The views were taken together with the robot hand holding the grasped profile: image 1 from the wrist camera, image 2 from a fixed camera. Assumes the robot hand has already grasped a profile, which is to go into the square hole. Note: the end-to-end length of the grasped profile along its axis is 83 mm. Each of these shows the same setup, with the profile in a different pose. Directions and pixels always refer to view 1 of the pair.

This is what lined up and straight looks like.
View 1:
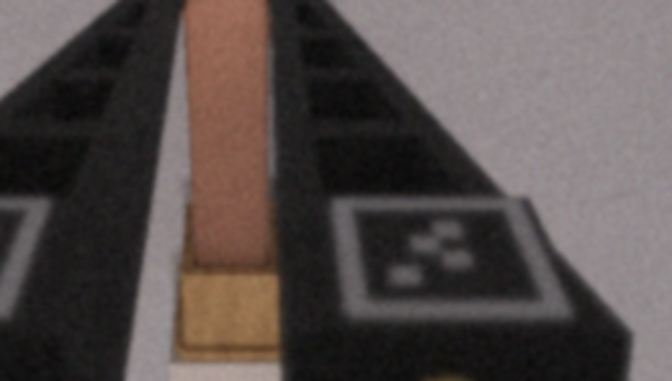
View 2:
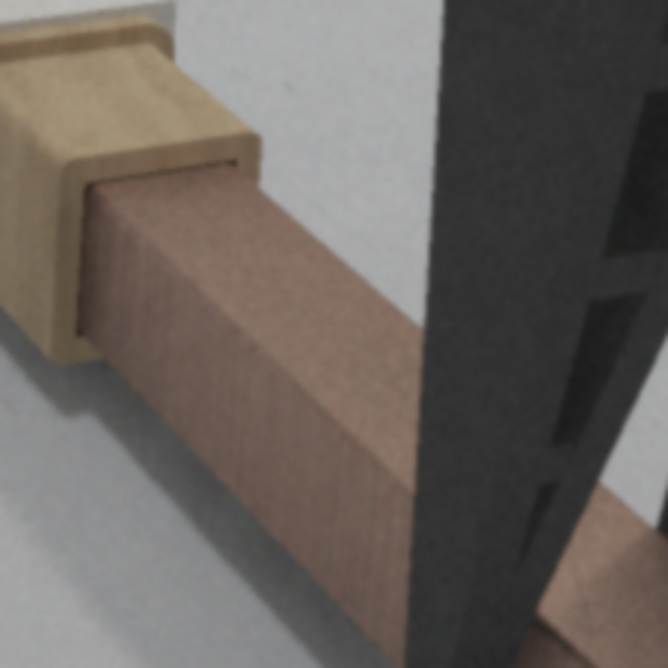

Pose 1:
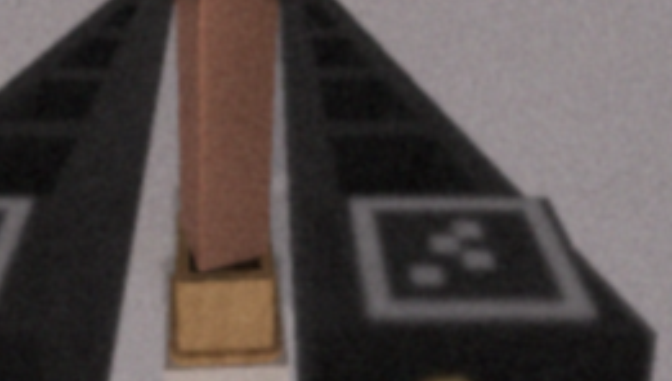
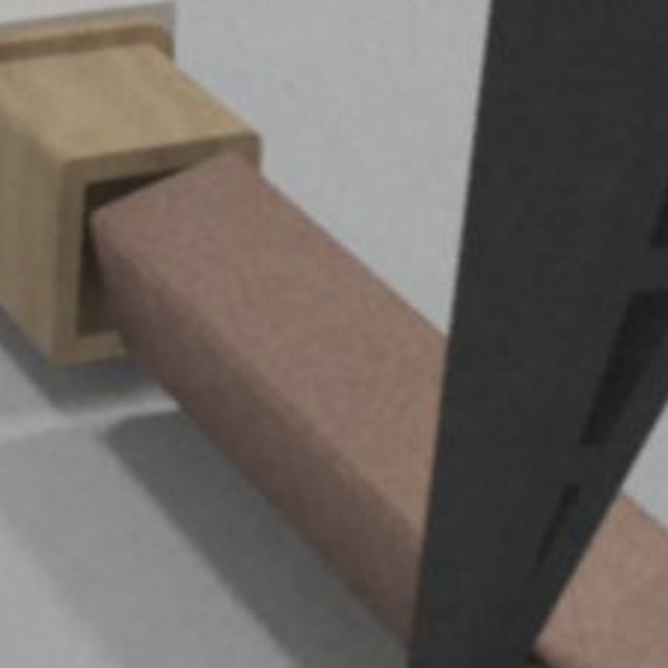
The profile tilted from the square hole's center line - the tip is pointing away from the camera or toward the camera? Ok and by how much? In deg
0 degrees

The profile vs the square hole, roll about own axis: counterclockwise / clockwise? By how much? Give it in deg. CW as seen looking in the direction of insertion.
Counterclockwise, 17 degrees

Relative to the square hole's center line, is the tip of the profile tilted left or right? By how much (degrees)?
Left, 1 degree

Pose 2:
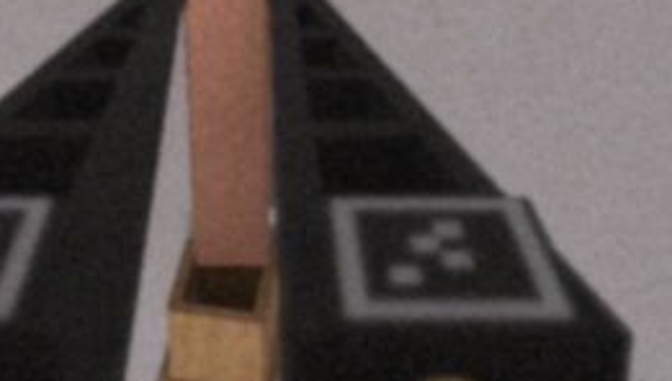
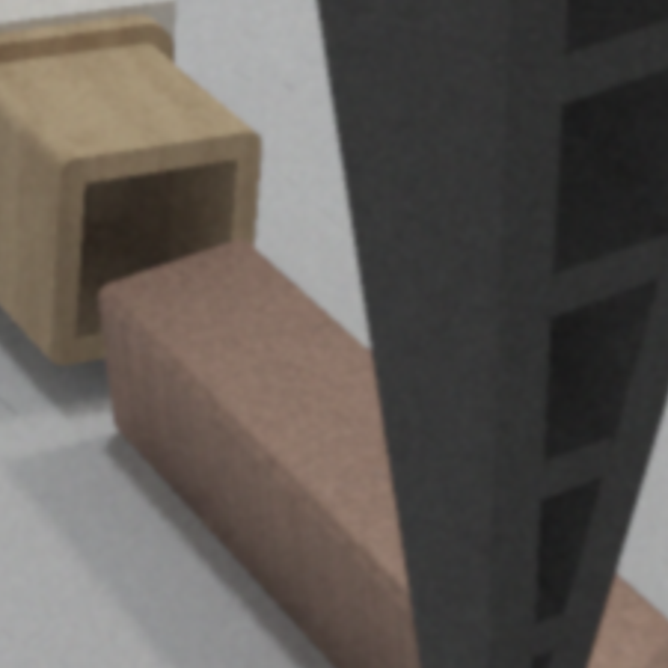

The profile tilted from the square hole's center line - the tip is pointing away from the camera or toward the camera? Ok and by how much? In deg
0 degrees

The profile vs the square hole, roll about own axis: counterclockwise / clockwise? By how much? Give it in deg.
Counterclockwise, 10 degrees

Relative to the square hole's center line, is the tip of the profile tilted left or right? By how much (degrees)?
0 degrees

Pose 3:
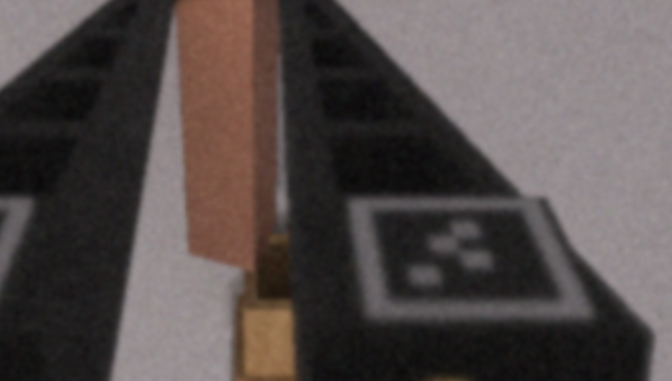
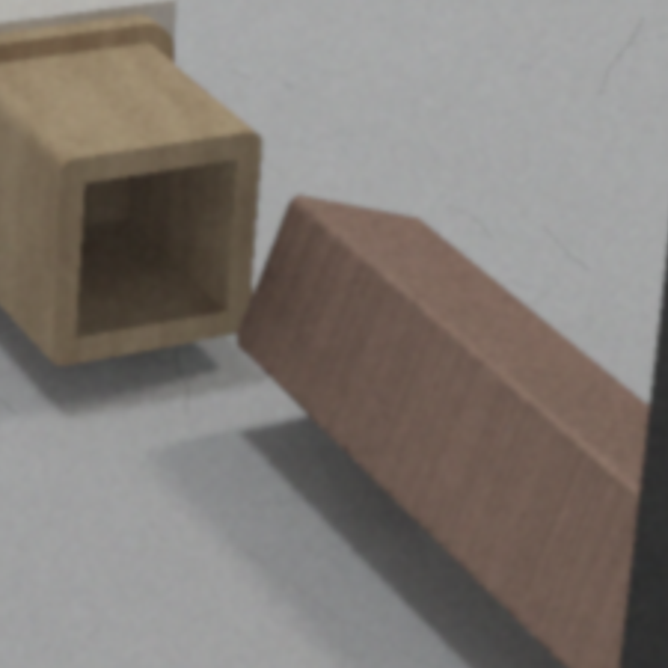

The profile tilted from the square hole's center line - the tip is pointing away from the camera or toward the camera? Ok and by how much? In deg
0 degrees

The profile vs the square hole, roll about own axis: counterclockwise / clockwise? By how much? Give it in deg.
Clockwise, 19 degrees

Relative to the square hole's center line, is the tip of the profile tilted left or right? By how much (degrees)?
0 degrees
